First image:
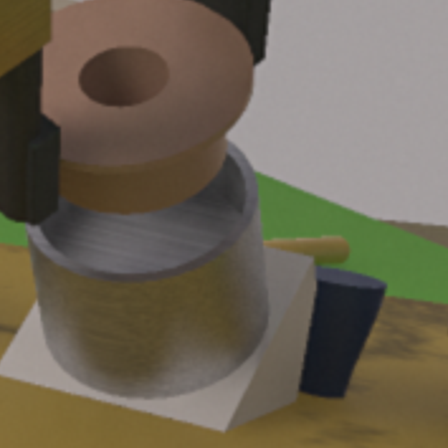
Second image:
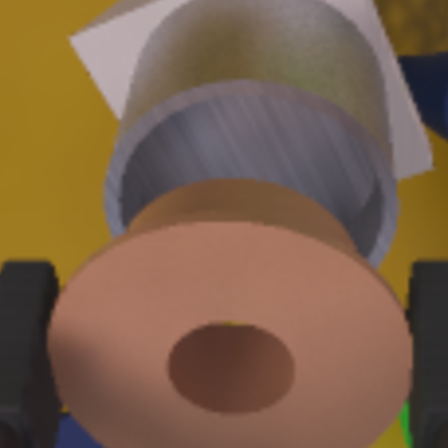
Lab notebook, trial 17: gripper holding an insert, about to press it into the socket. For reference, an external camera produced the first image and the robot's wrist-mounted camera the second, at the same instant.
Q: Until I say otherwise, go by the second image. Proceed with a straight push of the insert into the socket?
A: Yes. It's lined up and straight, so push it straight in.
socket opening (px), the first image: (140, 197)
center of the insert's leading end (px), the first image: (133, 148)
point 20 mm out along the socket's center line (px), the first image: (130, 121)
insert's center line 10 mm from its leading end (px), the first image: (128, 109)
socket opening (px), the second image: (251, 212)
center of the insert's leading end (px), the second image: (238, 281)
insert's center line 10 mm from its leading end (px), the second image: (235, 327)
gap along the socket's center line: 14.7 mm
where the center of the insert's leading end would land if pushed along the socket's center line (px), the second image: (243, 220)
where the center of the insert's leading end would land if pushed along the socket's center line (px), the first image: (140, 204)
